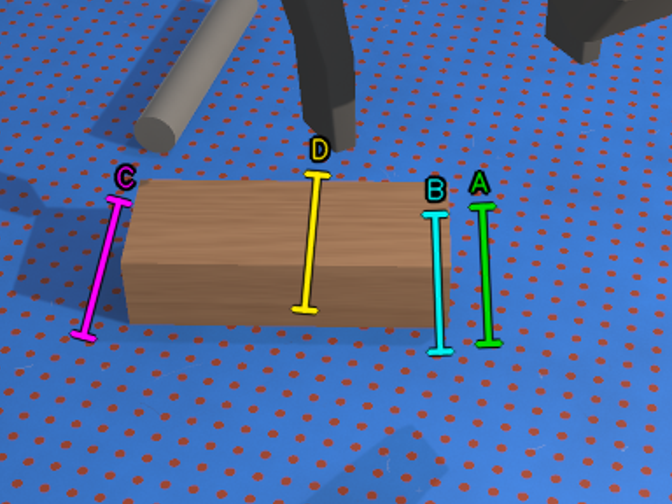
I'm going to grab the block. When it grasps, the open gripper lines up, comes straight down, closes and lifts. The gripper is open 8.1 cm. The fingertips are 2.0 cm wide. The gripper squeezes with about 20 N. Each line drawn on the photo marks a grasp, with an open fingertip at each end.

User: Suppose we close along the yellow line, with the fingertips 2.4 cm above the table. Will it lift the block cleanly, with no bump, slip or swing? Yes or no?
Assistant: Yes
